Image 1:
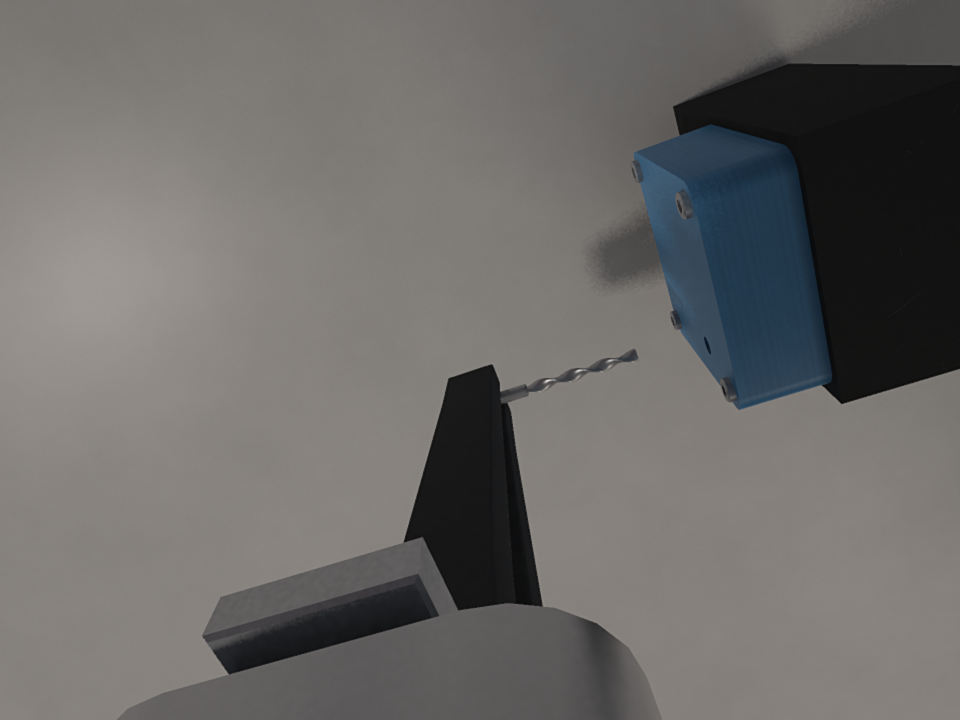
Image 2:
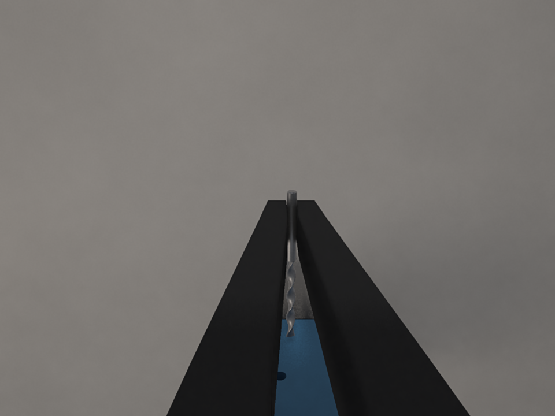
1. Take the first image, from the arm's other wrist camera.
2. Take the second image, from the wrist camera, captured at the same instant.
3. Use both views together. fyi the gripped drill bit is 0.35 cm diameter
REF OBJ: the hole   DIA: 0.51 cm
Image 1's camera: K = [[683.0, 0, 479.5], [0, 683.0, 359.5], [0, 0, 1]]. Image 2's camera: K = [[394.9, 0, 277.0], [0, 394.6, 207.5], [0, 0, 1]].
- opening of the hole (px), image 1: [707, 345]
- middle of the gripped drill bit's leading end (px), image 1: [637, 354]
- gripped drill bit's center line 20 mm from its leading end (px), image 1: [565, 377]
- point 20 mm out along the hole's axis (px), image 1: [634, 368]
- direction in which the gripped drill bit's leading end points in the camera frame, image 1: [0.94, -0.31, -0.14]
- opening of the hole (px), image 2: [279, 375]
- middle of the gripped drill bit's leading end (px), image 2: [290, 335]
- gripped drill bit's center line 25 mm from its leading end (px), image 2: [291, 275]
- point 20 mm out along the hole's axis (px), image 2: [280, 331]
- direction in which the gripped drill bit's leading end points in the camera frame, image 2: [0.00, 0.95, 0.30]
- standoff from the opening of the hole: 18.4 mm
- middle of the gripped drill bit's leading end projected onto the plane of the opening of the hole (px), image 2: [289, 376]
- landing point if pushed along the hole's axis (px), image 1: [704, 332]

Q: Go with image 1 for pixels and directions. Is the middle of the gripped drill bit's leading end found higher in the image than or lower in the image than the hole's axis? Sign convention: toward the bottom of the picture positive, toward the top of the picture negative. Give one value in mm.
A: -3.4

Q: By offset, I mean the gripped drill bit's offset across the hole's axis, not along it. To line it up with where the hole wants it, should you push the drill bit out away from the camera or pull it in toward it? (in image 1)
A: Push out

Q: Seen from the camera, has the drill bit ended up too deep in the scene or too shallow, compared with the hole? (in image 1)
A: Too shallow
